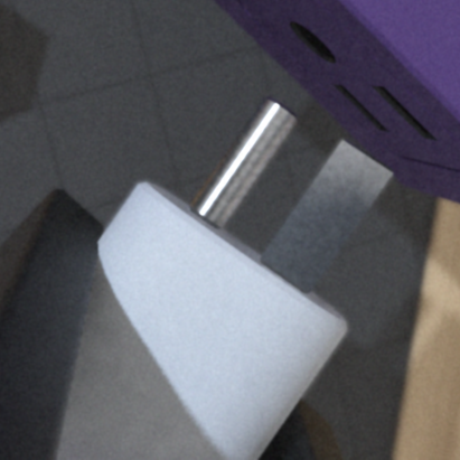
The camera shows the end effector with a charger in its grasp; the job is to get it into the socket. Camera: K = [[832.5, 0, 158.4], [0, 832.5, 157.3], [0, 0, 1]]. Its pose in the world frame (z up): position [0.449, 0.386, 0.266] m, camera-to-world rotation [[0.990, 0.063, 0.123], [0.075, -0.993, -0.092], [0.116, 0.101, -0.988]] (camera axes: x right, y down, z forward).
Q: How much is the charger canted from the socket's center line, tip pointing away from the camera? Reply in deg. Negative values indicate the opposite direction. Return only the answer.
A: -2
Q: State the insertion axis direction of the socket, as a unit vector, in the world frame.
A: [0.63, 0.78, 0.00]
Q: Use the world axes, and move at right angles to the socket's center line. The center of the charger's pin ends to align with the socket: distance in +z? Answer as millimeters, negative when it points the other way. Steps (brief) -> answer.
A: Move right ≈ -2.2 mm, along [0.75, -0.60, 0.27]
Move away from the camera ≈ -3.1 mm, along [0.21, -0.17, -0.96]
z: -2.2 × 0.27 + -3.1 × -0.96 = 2.4 mm
=> 2.4
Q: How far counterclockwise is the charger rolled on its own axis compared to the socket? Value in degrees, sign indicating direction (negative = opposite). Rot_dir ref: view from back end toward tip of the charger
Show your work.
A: Across its tip, its midline runs from [266, 95] to [386, 174]
Matched to the socket, that would run from [268, 93] to [380, 174]
So it's rolled about 19° counterclockwise
=> 19
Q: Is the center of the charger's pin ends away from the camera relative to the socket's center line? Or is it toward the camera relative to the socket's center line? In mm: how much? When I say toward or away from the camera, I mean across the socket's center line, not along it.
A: 3.1 mm away
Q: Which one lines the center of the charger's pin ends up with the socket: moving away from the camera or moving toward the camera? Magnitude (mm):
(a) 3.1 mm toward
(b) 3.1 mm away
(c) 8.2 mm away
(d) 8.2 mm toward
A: a
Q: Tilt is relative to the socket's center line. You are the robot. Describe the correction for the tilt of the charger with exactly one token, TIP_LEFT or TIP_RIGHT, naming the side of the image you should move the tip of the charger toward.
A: TIP_RIGHT
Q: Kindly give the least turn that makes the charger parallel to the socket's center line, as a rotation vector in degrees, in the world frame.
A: [0, 0, -8]
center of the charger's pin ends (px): [325, 134]
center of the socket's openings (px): [349, 79]
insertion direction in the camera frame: [0.68, -0.74, 0.00]
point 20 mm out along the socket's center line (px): [227, 211]
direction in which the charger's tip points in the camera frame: [0.57, -0.82, -0.01]
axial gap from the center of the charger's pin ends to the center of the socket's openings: 5.9 mm
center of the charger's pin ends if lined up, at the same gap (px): [313, 118]
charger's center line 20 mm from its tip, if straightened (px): [207, 262]
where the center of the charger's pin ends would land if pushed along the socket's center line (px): [360, 96]
